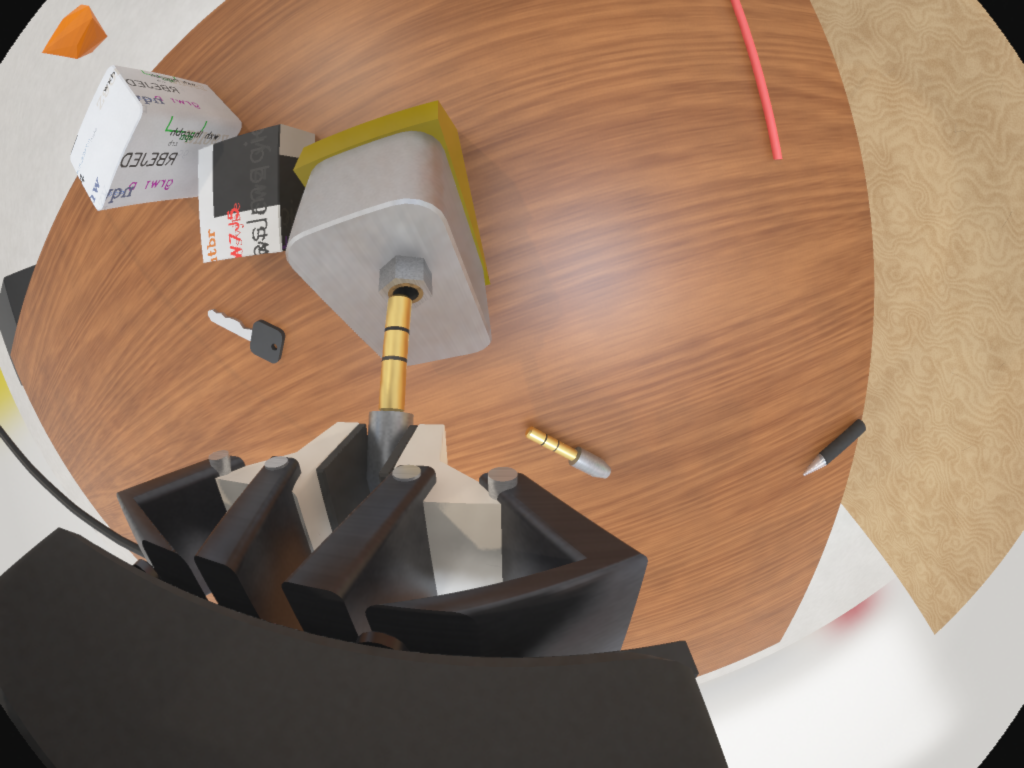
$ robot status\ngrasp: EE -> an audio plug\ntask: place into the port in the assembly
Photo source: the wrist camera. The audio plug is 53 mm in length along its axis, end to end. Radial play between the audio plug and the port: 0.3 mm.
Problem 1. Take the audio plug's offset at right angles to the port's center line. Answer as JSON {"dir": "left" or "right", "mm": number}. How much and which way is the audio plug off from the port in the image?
{"dir": "left", "mm": 1.4}

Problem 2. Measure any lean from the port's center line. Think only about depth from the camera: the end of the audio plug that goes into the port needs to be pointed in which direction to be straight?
Away from the camera

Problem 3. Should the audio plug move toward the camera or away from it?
toward

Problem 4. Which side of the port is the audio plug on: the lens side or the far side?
the far side

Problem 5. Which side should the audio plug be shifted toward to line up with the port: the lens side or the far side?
the lens side

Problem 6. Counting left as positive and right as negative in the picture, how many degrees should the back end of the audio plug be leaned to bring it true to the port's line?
-5°

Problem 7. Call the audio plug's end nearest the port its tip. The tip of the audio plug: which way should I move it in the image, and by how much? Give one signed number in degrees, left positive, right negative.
5°

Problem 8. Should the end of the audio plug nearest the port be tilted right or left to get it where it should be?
left
